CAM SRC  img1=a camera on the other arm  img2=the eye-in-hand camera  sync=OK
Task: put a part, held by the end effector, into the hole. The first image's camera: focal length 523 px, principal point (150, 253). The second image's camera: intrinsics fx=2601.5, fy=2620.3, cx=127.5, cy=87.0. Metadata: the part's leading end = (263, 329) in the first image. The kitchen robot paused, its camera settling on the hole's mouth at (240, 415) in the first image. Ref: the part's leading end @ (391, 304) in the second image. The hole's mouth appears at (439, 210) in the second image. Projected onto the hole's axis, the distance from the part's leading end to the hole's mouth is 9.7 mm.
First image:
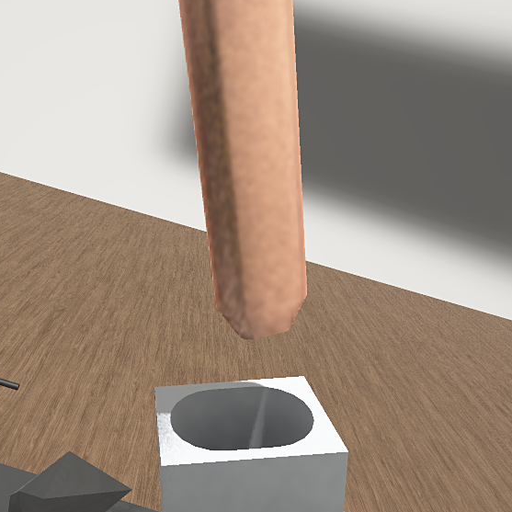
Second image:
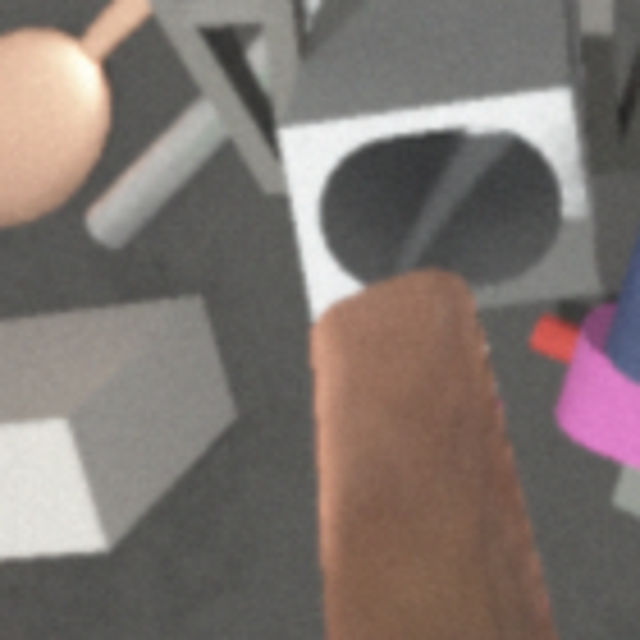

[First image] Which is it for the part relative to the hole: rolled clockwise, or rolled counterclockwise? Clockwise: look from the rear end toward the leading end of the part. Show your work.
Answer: Across its leading end, its midline runs from (238, 335) to (289, 322)
Matched to the hole, that would run from (237, 333) to (290, 324)
So it's rolled about 9° counterclockwise
Answer: Counterclockwise
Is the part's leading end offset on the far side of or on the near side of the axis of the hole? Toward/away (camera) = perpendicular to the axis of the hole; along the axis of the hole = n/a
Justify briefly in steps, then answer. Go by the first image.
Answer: The first image: leading end at (263, 329), hole at (240, 415)
The second image: leading end at (391, 304), hole at (439, 210)
Let g be the gap along the axis, d the offset away from the first image's camera, and s the offset to the right in the first image
s ≈ 2.5 mm
In the first image it looks 9.7 mm out along the axis: 0.81 g + 0.59 d - 0.01 s = 9.7
In the second image it looks 6.2 mm out along the axis: 0.33 g + 0.94 d + 0.02 s = 6.2
Solving: g = 9.7 mm, d = 3.1 mm
Answer: Far side
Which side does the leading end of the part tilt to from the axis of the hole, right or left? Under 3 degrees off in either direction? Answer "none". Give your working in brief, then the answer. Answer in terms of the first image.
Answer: Leading end at (263, 329)
30 mm back along its center line: (240, 53)
If it were straight, that would be at (268, 49)
The difference has a component of 28.7 px left
At about 10.71 px/mm, that's 28.7 / 10.71 = 2.7 mm
Its rear end leans asin(2.7 / 30) = 5° that way, so its leading end points right
Answer: Right
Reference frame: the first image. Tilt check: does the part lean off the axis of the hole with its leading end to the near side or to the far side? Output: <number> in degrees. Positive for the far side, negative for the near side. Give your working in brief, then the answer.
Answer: If it were straight, the part would be seen about 63° from end-on
It's seen about 59° from end-on
Its rear end leans 63 - 59 = 4° to the near side, so its leading end points to the far side
Answer: +4
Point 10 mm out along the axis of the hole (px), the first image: (241, 339)
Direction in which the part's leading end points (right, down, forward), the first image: [0.15, 0.92, 0.36]
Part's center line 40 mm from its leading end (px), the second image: (427, 555)
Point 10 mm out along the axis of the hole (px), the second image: (434, 262)
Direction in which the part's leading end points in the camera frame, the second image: [0.05, -0.23, 0.97]
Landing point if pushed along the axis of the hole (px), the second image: (398, 252)
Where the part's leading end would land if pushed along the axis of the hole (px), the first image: (262, 401)
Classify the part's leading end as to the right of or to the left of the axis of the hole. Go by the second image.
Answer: Left
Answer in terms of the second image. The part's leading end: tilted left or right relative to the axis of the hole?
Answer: Left
